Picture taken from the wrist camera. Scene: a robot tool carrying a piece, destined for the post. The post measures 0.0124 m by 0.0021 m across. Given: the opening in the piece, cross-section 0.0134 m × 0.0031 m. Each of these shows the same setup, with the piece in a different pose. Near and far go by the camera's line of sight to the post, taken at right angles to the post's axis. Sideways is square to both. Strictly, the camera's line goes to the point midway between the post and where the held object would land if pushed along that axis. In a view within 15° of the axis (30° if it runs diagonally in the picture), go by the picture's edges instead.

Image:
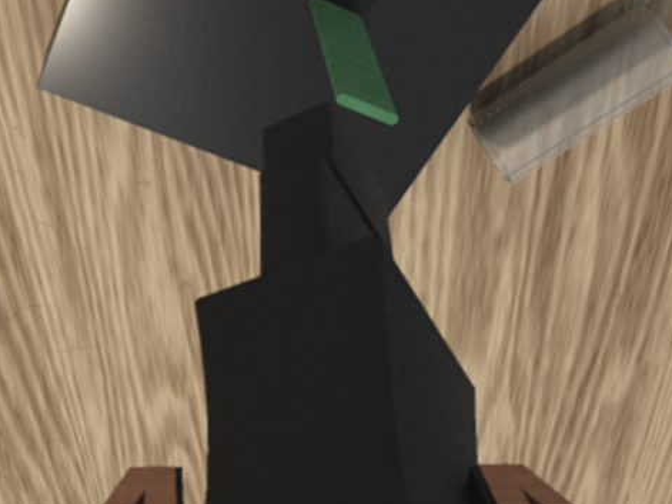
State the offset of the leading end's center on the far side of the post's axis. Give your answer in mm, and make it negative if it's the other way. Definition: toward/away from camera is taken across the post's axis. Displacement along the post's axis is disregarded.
-10.5
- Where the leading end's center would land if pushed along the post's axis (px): [304, 75]

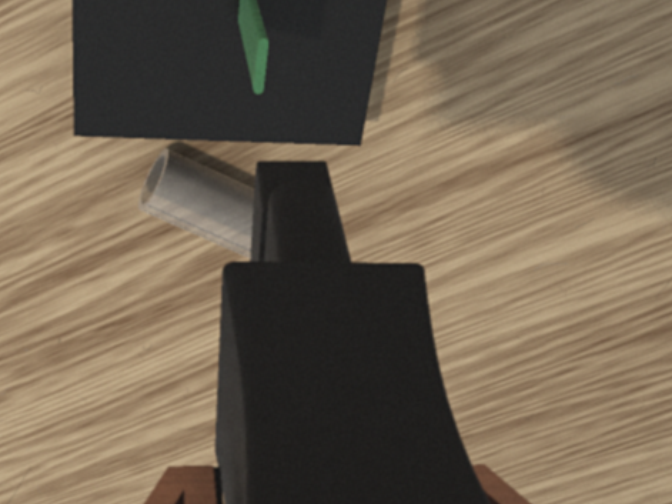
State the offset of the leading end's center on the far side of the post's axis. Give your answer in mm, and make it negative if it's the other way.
0.3
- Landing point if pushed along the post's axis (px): [252, 70]

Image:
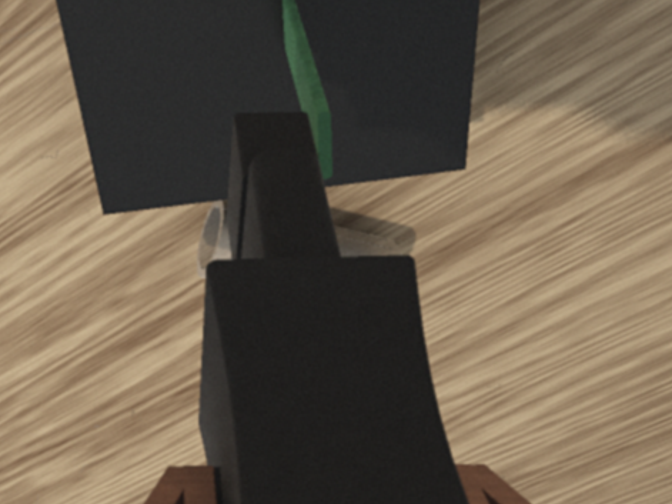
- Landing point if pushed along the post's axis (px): [262, 151]

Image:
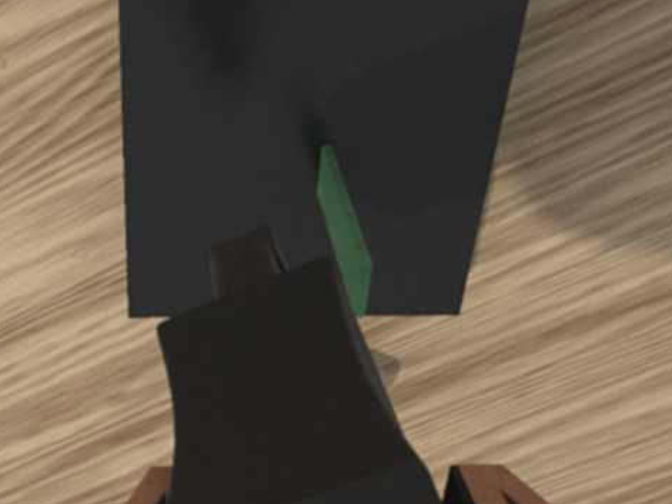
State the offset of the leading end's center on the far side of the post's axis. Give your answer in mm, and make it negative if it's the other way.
-10.9
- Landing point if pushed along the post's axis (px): [257, 263]

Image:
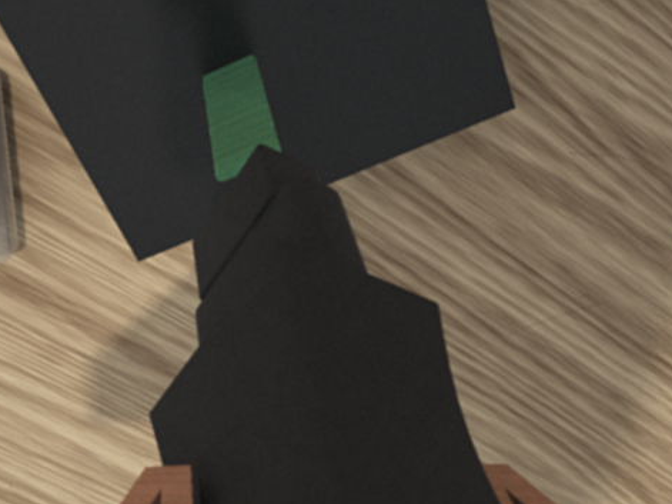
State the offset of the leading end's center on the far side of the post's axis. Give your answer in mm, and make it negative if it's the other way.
-3.1
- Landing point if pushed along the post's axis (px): [241, 150]

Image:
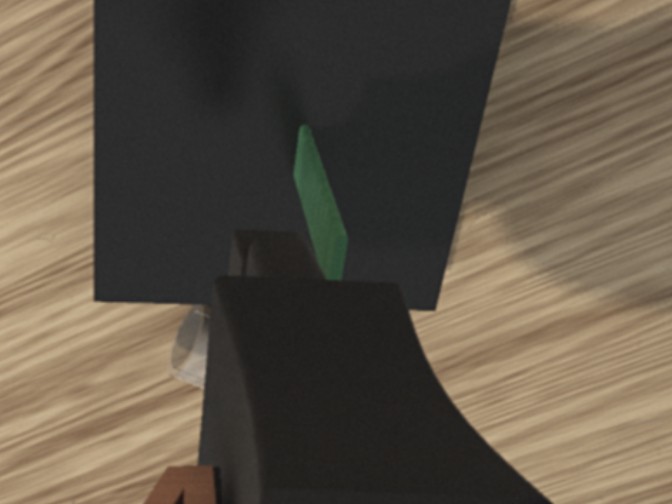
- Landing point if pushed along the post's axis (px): [256, 276]

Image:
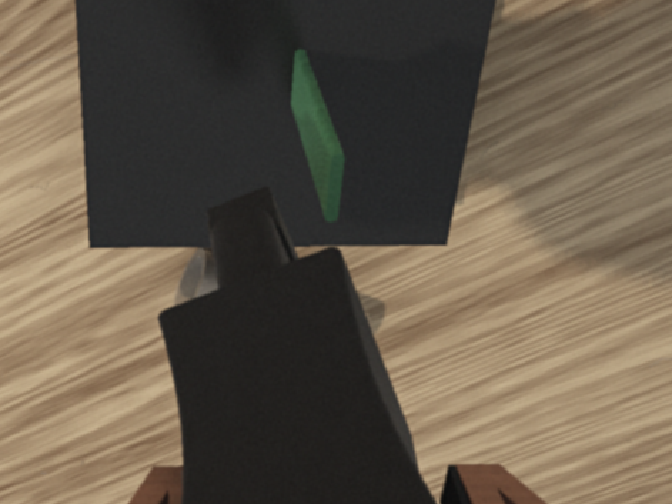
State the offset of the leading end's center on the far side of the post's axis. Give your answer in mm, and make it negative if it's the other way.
6.3
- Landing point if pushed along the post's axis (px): [258, 241]
